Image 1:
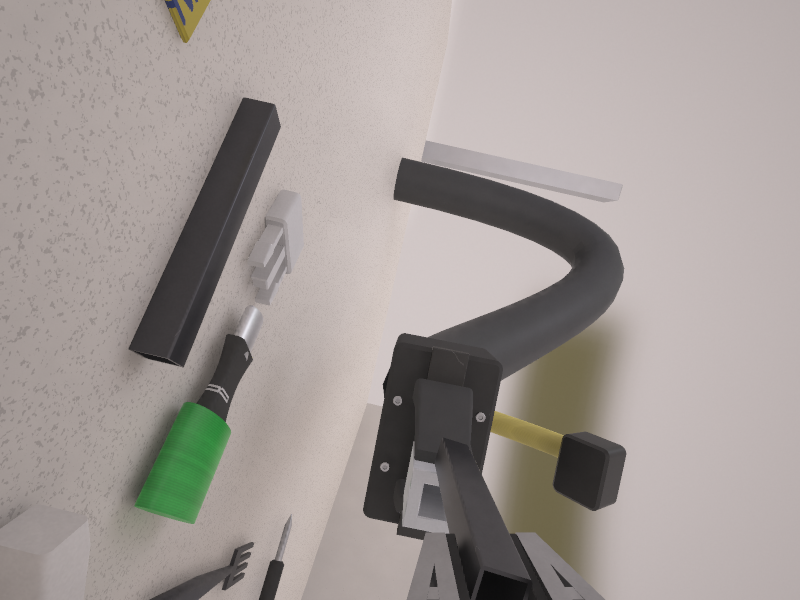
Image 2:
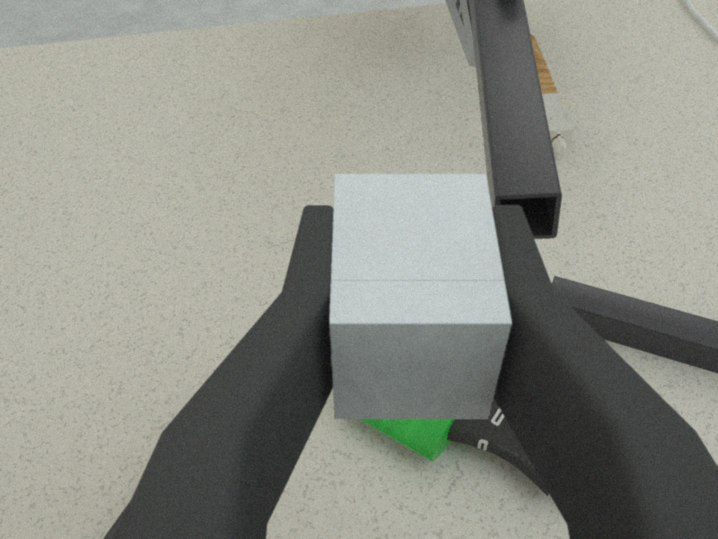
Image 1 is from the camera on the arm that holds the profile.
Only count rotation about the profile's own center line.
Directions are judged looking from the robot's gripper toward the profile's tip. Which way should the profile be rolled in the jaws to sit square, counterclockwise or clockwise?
counterclockwise
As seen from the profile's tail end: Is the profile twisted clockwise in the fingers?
yes
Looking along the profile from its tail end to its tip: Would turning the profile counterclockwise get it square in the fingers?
yes
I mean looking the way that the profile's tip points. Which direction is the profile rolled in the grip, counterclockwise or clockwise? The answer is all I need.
clockwise
